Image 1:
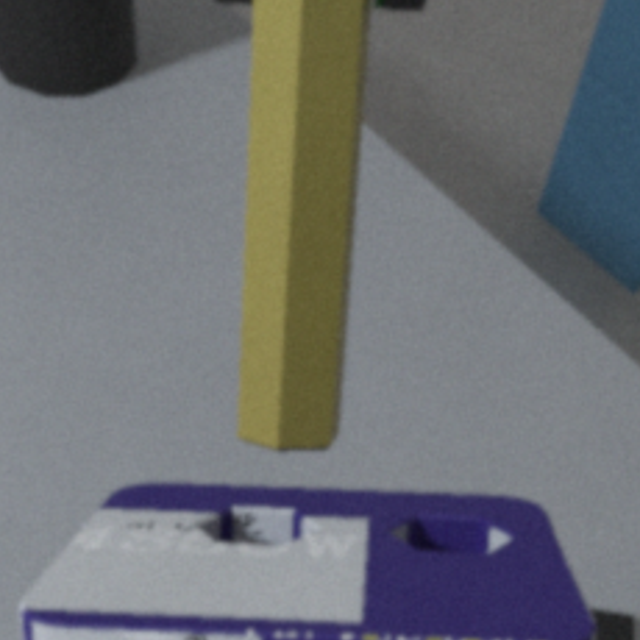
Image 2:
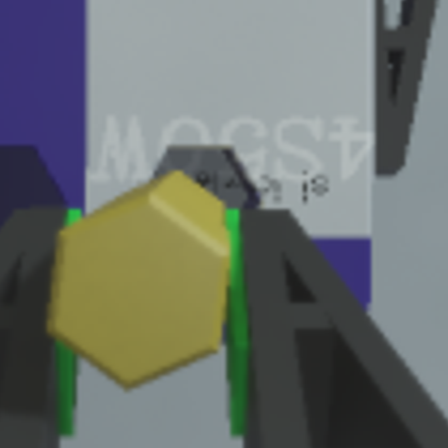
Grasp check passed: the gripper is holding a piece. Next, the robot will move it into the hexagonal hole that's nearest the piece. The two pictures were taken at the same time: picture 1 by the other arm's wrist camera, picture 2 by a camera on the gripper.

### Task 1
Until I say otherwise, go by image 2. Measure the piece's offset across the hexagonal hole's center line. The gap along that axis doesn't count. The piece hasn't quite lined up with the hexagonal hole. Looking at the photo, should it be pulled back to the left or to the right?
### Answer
It should be pulled back to the right.

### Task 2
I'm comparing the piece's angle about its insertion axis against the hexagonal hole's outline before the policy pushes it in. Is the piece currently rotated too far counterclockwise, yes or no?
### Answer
Yes.

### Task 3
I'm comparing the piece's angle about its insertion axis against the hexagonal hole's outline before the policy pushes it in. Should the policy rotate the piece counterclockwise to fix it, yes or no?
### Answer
No.

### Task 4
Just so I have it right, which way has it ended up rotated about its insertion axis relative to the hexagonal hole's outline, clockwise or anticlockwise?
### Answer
Anticlockwise

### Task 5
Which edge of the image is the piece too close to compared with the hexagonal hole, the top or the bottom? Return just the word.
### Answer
bottom

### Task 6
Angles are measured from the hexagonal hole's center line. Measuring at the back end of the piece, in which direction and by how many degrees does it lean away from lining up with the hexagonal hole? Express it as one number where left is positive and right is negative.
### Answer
+3°

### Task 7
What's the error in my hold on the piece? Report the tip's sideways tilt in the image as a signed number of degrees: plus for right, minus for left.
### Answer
3°

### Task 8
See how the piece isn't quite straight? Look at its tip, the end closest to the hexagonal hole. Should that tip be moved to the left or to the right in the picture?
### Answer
Left
